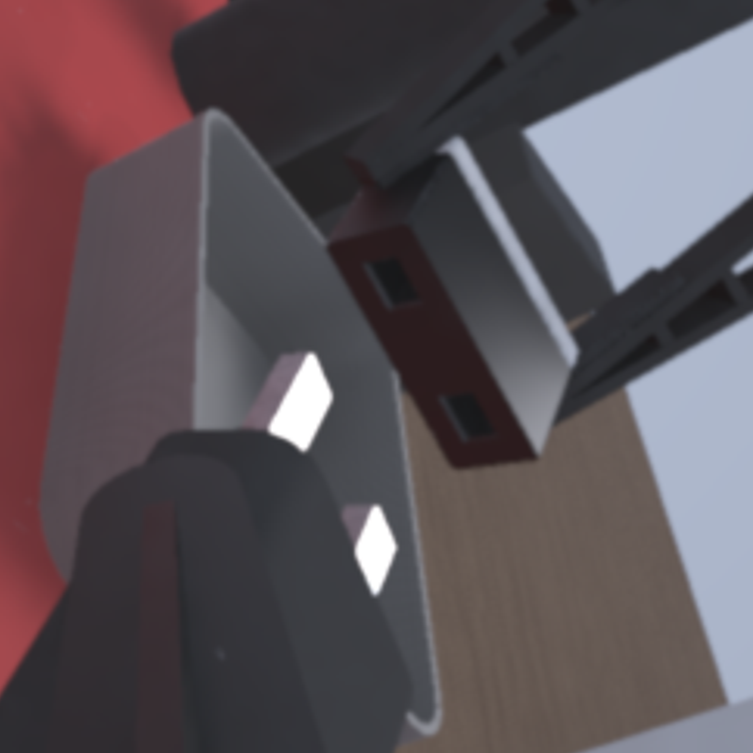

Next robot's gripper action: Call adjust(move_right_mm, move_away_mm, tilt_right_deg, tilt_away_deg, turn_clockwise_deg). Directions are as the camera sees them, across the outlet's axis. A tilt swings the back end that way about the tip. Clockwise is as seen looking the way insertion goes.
adjust(4.5, 3.7, -2, 1, -9)
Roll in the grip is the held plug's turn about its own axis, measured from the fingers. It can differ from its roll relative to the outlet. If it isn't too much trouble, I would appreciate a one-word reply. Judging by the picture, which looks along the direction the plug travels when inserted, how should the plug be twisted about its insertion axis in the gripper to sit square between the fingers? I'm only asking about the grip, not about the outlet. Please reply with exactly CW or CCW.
CW
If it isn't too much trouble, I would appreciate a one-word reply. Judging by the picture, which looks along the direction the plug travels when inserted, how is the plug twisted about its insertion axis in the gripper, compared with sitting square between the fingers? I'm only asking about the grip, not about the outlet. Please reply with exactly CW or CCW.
CCW
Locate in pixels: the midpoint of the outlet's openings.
[431, 351]
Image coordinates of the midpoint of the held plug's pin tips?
[339, 449]
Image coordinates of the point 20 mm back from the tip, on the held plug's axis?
[281, 574]
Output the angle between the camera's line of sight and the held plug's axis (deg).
46.8°
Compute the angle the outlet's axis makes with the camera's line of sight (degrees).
42.7°
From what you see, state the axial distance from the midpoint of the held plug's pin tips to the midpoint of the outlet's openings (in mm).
27 mm
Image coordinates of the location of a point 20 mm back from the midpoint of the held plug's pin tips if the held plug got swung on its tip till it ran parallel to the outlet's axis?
[274, 572]
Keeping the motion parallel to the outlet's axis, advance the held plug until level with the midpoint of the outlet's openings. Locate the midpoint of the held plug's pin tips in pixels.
[410, 315]
